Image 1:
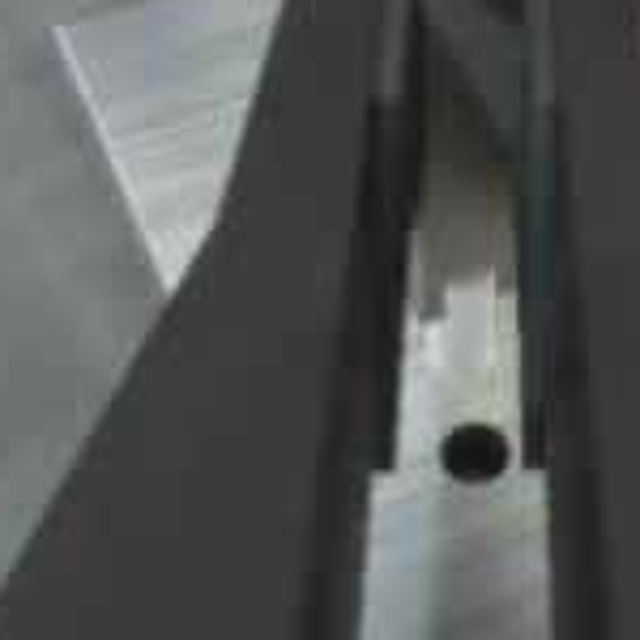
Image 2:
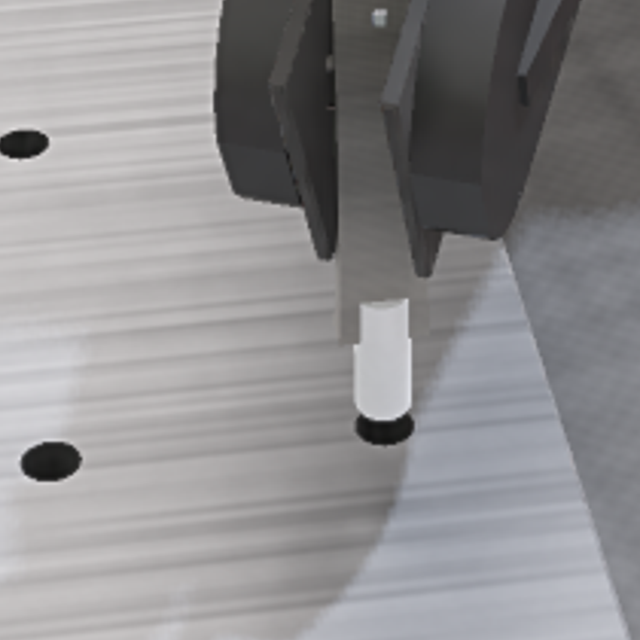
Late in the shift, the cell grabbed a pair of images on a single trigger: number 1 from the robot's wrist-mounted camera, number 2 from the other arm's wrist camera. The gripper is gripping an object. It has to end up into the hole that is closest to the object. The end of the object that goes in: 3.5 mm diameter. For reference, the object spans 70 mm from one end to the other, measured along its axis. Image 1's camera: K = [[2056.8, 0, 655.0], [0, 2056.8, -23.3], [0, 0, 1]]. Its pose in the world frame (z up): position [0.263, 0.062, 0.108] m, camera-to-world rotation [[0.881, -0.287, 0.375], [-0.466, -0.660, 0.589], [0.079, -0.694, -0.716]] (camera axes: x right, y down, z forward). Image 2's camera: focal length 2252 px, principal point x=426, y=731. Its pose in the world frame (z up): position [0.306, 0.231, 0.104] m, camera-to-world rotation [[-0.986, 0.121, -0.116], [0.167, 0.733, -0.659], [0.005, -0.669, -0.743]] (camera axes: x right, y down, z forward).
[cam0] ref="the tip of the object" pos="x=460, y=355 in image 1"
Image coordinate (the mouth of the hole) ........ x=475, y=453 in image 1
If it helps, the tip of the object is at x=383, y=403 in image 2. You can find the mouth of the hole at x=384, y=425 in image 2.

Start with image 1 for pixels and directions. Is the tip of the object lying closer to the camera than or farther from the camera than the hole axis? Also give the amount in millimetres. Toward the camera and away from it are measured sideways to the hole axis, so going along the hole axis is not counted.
farther, 3.3 mm
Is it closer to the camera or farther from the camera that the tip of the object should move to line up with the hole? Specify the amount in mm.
closer, 3.3 mm
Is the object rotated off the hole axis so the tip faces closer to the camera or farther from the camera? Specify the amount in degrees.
0°
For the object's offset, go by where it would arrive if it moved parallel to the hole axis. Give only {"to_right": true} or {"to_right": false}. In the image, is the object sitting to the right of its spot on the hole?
{"to_right": false}
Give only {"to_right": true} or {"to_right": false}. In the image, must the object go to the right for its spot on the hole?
{"to_right": true}
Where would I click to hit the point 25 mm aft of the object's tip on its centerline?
x=468, y=54
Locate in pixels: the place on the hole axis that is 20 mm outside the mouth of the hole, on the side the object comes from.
x=481, y=237
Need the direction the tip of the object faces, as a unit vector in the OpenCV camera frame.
[-0.08, 0.69, 0.72]
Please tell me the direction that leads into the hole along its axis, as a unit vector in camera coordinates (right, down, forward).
[-0.08, 0.69, 0.72]
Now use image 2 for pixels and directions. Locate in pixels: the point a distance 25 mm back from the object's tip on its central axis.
x=377, y=54
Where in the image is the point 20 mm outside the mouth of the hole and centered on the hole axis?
x=381, y=168
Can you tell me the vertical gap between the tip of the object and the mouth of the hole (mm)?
4.8 mm
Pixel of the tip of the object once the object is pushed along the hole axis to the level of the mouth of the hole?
x=384, y=460
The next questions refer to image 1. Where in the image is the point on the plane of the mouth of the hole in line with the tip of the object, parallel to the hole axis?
x=459, y=402
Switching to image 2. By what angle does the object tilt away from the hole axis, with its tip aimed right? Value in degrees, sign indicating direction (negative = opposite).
0
